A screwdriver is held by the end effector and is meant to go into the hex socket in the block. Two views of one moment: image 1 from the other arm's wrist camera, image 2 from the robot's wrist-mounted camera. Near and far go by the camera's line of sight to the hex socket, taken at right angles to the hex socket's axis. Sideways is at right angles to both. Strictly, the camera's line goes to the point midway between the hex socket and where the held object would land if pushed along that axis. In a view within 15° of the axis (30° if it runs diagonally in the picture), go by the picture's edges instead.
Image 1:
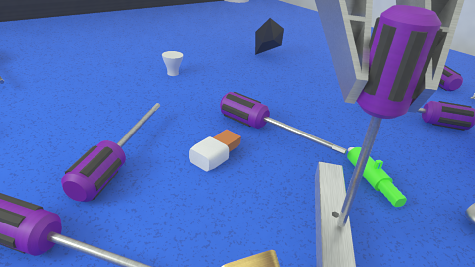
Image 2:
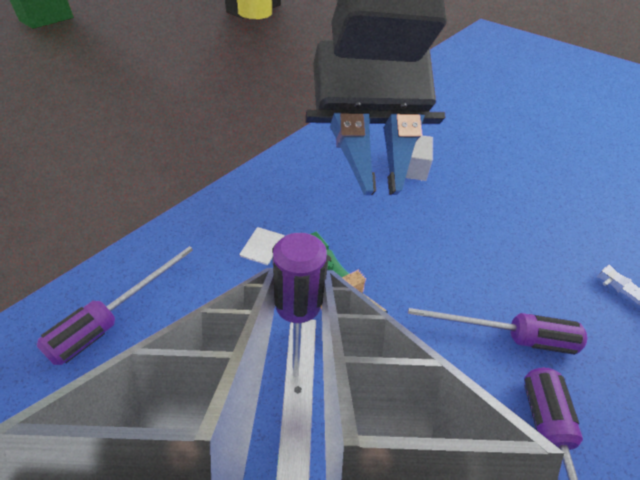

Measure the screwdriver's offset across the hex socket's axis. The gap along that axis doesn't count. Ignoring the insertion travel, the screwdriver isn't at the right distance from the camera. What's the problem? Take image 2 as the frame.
It's too far from the camera.

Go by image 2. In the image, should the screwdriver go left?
No

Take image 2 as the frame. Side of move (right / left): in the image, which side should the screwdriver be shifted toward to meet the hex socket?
Right
